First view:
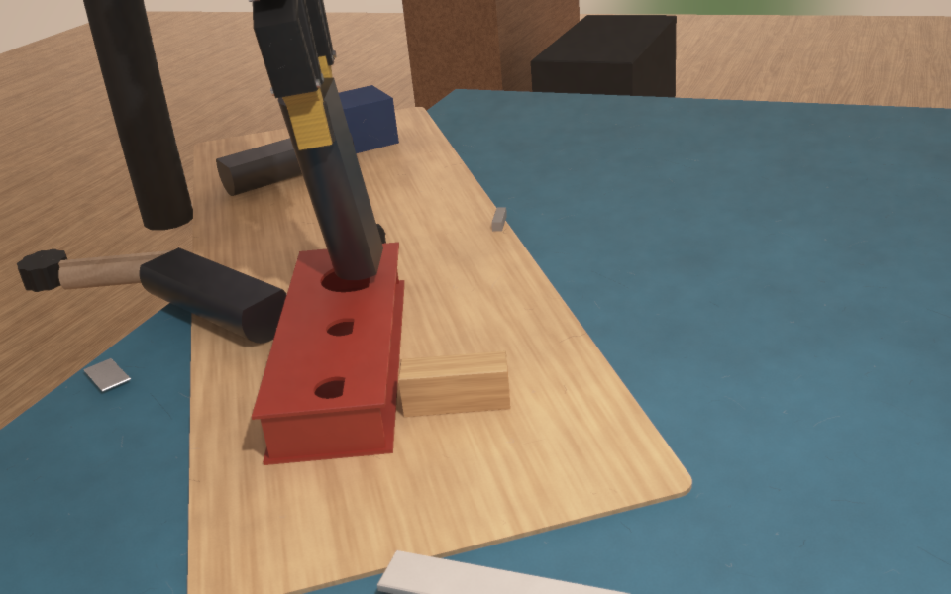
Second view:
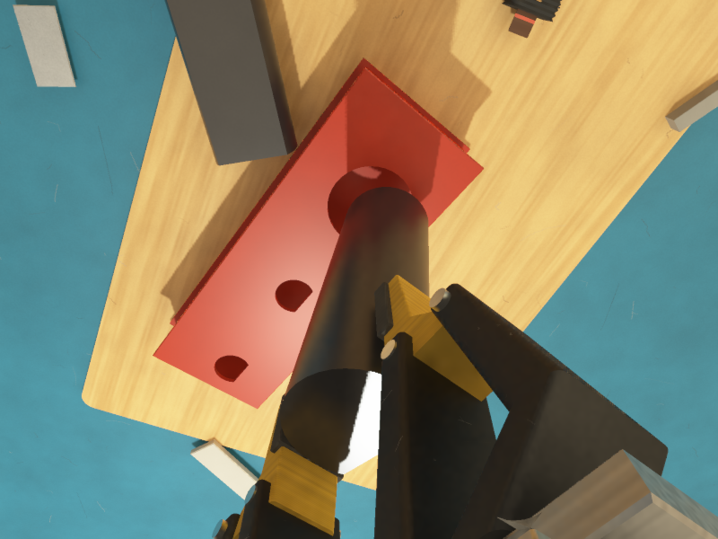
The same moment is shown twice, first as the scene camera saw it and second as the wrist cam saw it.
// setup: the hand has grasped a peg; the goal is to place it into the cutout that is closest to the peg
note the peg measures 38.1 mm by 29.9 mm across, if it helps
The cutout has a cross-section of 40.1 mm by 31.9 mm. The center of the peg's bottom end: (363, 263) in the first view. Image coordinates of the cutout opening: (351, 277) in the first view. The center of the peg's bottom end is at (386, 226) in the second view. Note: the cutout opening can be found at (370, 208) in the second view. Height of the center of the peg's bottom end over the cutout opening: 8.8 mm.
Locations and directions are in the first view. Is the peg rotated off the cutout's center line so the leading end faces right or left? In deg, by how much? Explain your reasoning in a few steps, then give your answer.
Leading end at (363, 263)
50 mm back along its center line: (342, 194)
If it were straight, that would be at (351, 190)
The difference has a component of 9.6 px left
At about 1.66 px/mm, that's 9.6 / 1.66 = 5.8 mm
Its tail end leans asin(5.8 / 50) = 7° that way, so its leading end points right
Final answer: 7° right
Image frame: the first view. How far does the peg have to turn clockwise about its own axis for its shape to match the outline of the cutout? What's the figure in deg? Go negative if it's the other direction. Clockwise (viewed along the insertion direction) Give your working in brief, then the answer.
Across its leading end, its midline runs from (341, 266) to (386, 260)
Matched to the cutout, that would run from (340, 267) to (386, 258)
So it's rolled about 6° clockwise
Final answer: -6
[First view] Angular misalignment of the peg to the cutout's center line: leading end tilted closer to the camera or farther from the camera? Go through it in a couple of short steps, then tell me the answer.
Leading end at (363, 263)
50 mm back along its center line: (342, 194)
If it were straight, that would be at (351, 190)
The difference has a component of 2.0 px closer to the camera
At about 0.62 px/mm, that's 2.0 / 0.62 = 3.2 mm
Its tail end leans asin(3.2 / 50) = 4° that way, so its leading end points farther from the camera
Final answer: farther
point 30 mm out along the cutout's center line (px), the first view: (344, 234)
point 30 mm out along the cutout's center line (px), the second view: (373, 237)
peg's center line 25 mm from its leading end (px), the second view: (382, 252)
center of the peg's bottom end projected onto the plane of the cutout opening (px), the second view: (385, 218)
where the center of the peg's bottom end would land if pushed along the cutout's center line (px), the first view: (365, 275)
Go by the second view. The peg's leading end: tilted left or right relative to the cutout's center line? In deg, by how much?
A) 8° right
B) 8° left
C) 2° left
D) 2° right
A
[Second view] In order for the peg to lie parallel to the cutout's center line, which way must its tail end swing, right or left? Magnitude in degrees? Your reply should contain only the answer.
8° right
